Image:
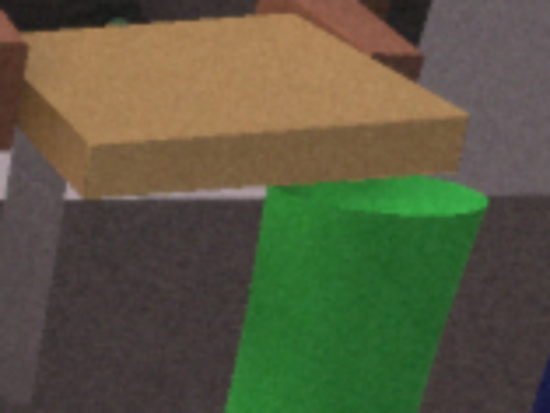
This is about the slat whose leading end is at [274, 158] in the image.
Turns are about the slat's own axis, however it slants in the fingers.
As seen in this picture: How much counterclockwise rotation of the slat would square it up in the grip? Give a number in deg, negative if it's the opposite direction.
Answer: -5
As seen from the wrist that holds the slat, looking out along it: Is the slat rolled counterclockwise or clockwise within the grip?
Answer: Clockwise
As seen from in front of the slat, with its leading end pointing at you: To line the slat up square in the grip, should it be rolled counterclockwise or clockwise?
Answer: Clockwise
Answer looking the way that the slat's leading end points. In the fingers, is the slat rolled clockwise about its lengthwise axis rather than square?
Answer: Yes
